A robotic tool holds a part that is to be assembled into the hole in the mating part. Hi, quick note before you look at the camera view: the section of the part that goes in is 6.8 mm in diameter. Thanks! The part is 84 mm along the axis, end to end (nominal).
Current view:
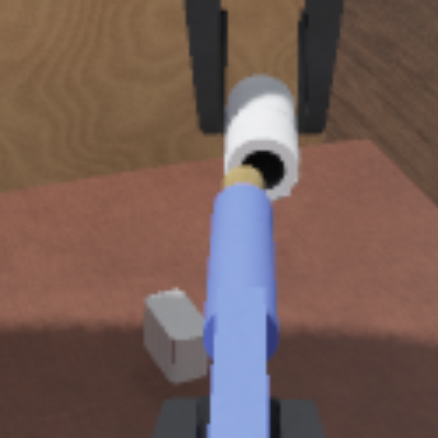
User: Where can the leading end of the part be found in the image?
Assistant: (243, 184)
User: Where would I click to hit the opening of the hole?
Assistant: (262, 170)
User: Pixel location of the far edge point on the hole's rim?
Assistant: (262, 190)
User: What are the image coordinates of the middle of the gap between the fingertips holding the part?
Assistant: (239, 412)
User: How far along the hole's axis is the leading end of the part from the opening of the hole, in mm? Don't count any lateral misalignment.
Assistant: 9.7 mm
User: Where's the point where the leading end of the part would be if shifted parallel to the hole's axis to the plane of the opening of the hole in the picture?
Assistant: (243, 159)
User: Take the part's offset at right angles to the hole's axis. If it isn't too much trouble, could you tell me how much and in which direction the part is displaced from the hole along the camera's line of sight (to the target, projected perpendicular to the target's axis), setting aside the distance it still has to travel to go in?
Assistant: 2.2 mm toward the camera
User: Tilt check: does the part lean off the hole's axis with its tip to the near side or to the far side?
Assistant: Far side
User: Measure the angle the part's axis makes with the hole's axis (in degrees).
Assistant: 6
